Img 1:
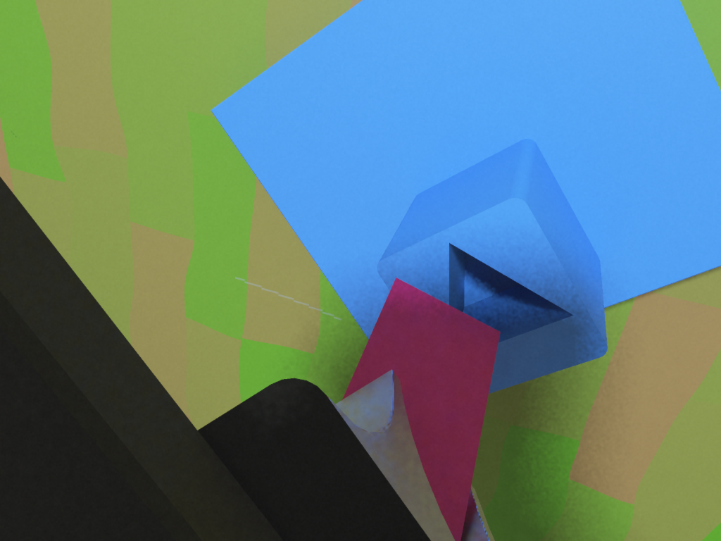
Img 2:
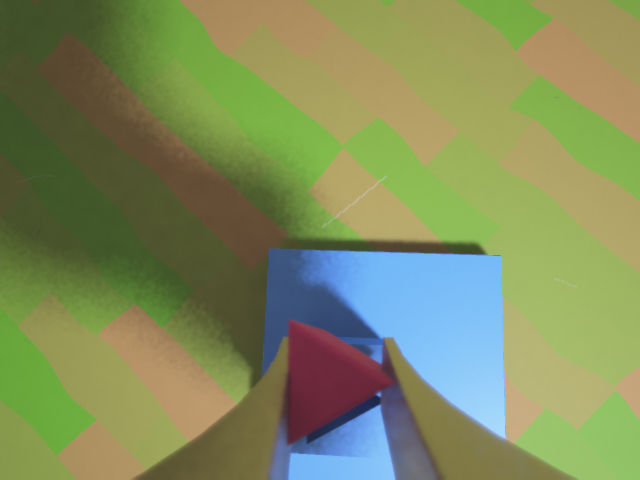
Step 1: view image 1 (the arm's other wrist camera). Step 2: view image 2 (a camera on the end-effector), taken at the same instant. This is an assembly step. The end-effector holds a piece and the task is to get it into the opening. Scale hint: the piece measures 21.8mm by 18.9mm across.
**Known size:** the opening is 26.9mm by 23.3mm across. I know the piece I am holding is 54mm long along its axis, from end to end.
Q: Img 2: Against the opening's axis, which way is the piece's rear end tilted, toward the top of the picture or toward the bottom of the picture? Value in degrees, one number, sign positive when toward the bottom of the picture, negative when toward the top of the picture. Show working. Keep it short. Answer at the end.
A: Tip at x=346, y=368
50 mm back along its center line: x=324, y=380
If it were straight, that would be at x=346, y=403
The difference has a component of 22.4 px toward the top of the picture
At about 5.75 px/mm, that's 22.4 / 5.75 = 3.9 mm
Its rear end leans asin(3.9 / 50) = 4° that way, so its tip points toward the bottom of the picture
Answer: -4
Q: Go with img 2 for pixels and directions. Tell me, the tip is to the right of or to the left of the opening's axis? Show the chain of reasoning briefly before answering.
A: Tip at x=346, y=368, opening at x=334, y=398
Gap along the axis ≈ 4.8 mm
Pushed straight in, it lands at x=346, y=366
Its miss has a component of 12.8 px right
Scale that way ≈ 3.33 px/mm
Offset = 12.8 / 3.33 = 3.8 mm
Answer: Right
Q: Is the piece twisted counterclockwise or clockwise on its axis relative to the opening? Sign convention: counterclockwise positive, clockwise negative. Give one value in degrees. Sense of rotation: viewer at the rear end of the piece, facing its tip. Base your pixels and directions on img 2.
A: +2
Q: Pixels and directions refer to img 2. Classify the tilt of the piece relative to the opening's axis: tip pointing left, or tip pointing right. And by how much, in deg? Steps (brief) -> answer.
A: Tip at x=346, y=368
50 mm back along its center line: x=324, y=380
If it were straight, that would be at x=346, y=403
The difference has a component of 22.1 px left
At about 5.52 px/mm, that's 22.1 / 5.52 = 4.0 mm
Its rear end leans asin(4.0 / 50) = 5° that way, so its tip points right
Answer: Right, 5°
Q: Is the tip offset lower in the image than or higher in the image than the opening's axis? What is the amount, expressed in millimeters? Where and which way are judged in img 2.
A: Higher, 9.2 mm
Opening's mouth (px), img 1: x=489, y=307
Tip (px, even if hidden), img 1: x=434, y=323
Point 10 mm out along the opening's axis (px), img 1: x=483, y=336
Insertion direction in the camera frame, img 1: [0.28, -0.46, 0.84]
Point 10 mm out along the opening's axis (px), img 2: x=333, y=405
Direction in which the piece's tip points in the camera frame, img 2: [0.14, 0.23, 0.96]
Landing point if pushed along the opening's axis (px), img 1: x=438, y=310
